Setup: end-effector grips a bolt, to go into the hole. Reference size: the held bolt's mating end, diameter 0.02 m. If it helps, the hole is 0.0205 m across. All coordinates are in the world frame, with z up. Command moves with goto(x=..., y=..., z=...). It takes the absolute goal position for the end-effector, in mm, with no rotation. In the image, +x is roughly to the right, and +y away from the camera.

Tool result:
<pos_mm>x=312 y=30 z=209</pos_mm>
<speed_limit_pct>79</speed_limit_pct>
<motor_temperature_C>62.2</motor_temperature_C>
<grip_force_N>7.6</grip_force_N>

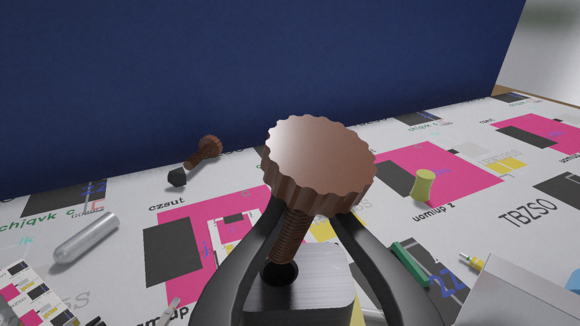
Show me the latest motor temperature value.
62.2 C
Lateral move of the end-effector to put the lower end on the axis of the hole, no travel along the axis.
goto(x=311, y=24, z=209)
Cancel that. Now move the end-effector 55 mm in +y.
goto(x=312, y=85, z=209)
